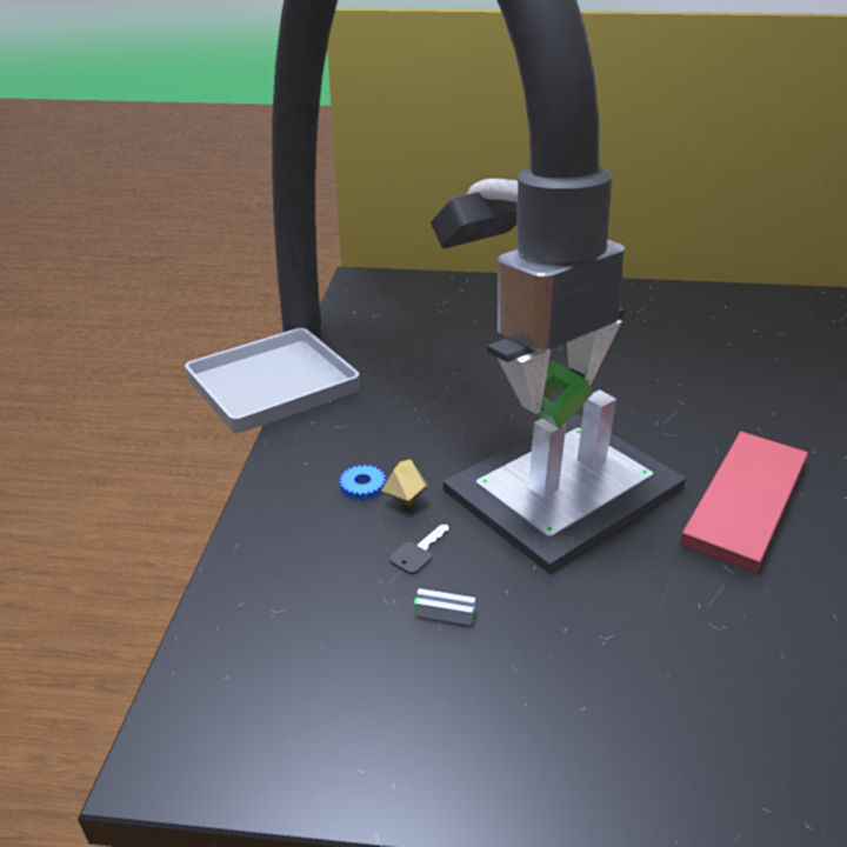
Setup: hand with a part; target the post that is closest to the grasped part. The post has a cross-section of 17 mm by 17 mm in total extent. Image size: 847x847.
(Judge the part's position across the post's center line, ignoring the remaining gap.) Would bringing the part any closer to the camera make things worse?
No
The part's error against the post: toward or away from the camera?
Away
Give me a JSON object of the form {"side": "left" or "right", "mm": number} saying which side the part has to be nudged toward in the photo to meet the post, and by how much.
{"side": "left", "mm": 4.3}
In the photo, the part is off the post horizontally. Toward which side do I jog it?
The left side
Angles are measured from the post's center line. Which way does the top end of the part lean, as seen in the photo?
Left
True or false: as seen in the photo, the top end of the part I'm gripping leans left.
True
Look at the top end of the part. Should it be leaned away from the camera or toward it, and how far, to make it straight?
Away from the camera, 23 degrees
